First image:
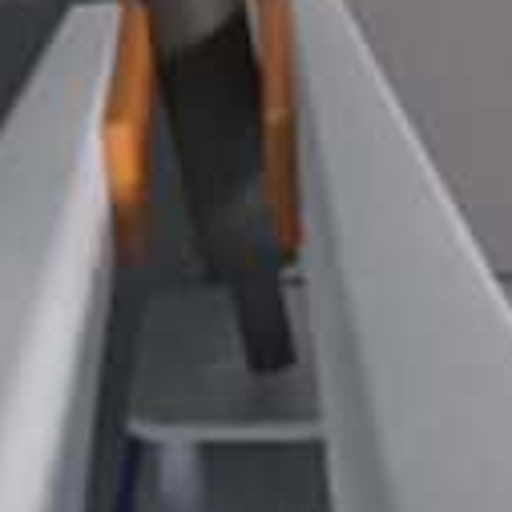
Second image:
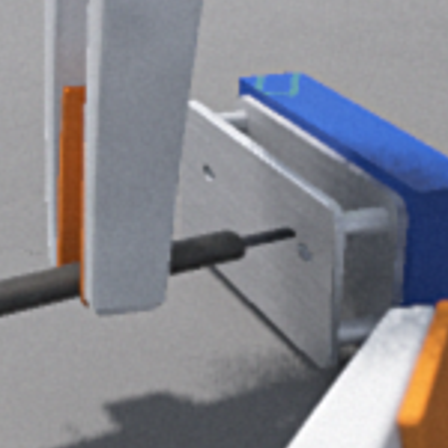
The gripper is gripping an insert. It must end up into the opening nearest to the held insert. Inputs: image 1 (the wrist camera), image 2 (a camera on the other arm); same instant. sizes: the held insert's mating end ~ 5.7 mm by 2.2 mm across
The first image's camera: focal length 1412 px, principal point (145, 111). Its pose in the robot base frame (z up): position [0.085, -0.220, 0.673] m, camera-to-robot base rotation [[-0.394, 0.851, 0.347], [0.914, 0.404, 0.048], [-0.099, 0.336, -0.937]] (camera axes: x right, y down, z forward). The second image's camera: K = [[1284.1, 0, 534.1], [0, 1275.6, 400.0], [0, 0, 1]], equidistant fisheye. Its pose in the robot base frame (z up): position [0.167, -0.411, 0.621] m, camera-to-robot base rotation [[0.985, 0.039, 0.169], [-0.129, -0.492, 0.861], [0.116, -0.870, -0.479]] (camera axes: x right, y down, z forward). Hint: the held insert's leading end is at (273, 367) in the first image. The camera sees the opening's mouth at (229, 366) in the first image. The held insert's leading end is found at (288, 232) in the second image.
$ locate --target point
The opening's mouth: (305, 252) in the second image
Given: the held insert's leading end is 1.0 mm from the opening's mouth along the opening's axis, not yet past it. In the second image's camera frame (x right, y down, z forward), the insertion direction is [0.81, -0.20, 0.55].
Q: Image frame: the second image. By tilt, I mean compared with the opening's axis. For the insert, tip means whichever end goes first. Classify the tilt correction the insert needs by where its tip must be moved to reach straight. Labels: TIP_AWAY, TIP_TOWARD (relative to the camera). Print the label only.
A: TIP_TOWARD
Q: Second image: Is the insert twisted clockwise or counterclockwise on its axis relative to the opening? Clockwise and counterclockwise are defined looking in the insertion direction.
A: counterclockwise
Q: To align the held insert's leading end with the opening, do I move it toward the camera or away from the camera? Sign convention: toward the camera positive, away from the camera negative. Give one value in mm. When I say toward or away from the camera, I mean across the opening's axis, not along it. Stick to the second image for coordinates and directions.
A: 3.8
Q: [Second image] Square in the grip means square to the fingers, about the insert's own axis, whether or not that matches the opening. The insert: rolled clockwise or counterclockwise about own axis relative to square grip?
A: counterclockwise
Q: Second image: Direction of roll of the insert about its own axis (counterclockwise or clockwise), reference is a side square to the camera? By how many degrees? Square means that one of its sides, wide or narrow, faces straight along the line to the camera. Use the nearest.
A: Can't tell exactly from this view: somewhere between 51.0° clockwise and 5.0° clockwise. A closer look or another angle would help.
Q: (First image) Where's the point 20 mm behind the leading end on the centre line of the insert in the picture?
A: (239, 210)
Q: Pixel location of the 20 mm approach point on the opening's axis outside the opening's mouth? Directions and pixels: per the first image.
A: (218, 209)
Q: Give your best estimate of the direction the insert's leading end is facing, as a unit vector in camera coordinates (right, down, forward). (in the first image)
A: [0.22, 0.92, 0.31]
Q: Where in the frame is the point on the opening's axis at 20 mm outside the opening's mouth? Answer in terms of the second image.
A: (204, 268)
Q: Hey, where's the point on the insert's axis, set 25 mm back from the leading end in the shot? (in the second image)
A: (171, 258)
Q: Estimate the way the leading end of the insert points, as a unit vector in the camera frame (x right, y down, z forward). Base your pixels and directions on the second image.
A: [0.72, -0.25, 0.65]
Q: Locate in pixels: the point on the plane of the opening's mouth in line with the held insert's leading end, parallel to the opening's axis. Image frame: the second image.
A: (293, 231)
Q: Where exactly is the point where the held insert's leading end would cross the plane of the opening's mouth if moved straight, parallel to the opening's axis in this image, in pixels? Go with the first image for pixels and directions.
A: (274, 375)
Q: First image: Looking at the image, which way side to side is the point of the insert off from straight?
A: Right
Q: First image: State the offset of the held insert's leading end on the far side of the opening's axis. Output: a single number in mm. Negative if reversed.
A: -2.5
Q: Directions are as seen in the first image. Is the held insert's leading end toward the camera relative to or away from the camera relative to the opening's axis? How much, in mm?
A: 2.5 mm toward
